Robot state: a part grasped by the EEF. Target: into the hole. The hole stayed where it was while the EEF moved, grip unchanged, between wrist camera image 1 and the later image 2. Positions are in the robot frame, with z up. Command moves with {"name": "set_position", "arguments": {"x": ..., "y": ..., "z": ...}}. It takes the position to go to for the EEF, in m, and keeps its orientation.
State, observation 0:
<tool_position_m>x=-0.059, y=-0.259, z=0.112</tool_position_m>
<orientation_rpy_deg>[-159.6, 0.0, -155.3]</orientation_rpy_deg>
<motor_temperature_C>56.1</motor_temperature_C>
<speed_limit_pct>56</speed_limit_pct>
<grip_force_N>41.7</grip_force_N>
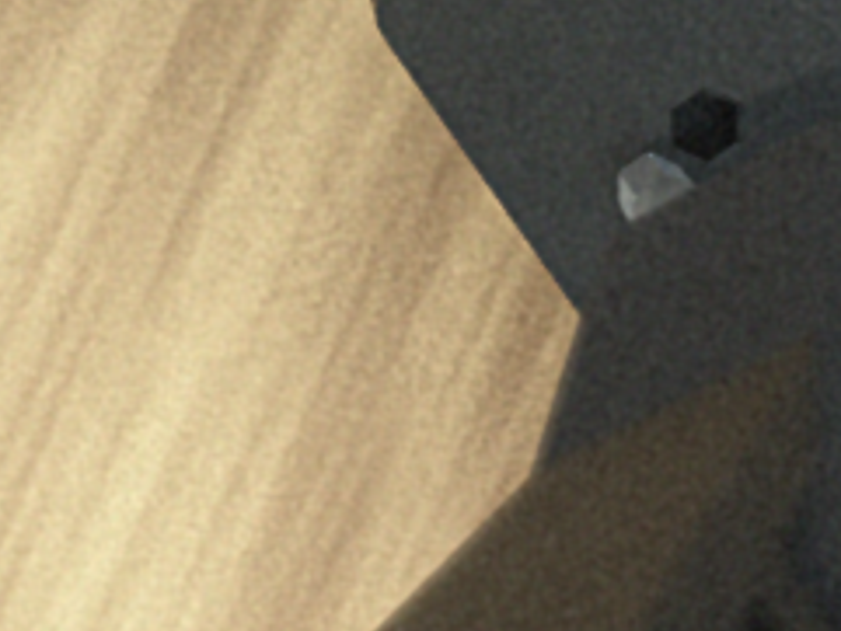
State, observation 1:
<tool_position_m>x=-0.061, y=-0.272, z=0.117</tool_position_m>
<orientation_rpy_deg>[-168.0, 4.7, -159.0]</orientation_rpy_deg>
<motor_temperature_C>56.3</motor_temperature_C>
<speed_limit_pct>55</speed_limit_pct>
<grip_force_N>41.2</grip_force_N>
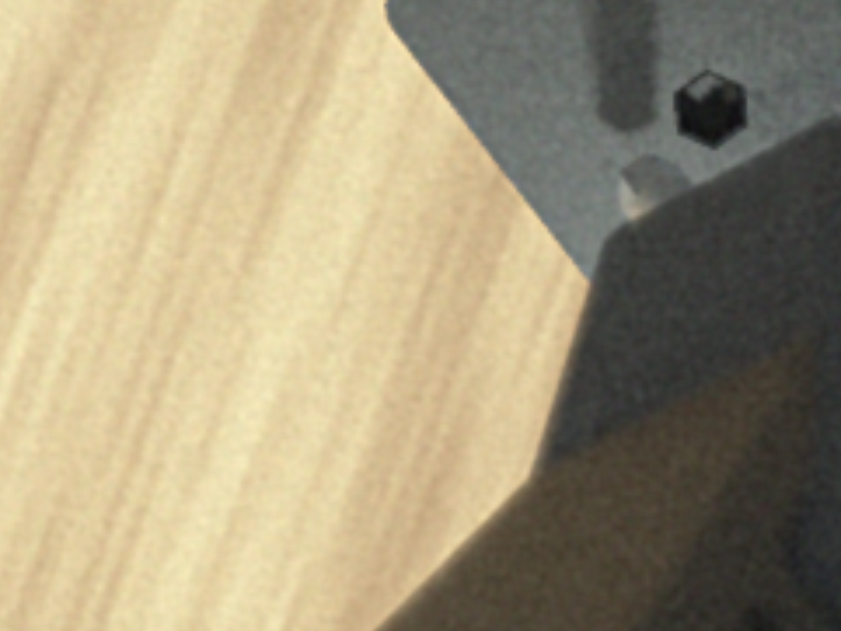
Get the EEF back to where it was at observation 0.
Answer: {"name": "set_position", "arguments": {"x": -0.059, "y": -0.259, "z": 0.112}}
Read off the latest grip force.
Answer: 41.2 N
